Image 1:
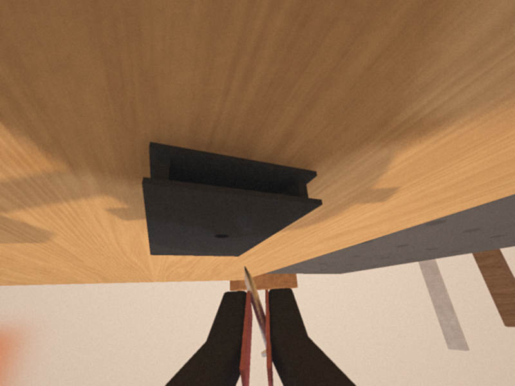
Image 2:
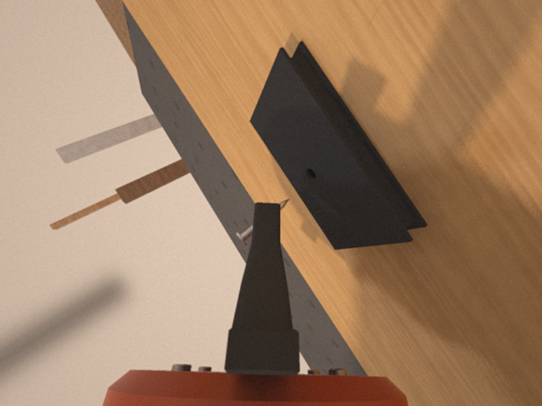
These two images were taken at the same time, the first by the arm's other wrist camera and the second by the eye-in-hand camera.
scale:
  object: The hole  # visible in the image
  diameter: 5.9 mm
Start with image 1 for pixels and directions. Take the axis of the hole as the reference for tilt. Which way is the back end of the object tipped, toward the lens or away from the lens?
Toward the lens

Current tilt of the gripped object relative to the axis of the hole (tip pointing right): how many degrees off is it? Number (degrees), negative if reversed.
-17

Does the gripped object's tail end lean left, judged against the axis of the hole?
No

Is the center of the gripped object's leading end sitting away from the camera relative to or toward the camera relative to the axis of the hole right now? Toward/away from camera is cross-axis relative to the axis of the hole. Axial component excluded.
Toward

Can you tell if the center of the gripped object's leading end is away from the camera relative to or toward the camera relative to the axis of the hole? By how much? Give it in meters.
Toward, 0.0016 m
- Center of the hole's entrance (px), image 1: [221, 236]
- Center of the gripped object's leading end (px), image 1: [244, 266]
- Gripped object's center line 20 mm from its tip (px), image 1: [262, 323]
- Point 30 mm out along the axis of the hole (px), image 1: [220, 320]
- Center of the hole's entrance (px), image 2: [311, 174]
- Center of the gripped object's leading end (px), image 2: [289, 198]
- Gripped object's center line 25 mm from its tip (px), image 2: [247, 233]
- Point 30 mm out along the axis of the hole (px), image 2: [258, 206]
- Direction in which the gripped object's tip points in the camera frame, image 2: [0.76, -0.63, 0.14]
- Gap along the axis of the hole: 0.0123 m
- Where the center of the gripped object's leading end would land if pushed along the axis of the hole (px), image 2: [307, 186]
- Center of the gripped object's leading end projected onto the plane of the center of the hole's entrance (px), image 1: [243, 234]

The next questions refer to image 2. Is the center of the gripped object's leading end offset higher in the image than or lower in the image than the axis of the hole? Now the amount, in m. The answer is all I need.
Lower, 0.0042 m

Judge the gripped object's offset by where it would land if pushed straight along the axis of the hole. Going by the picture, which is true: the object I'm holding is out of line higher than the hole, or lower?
lower

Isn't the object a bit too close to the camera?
No
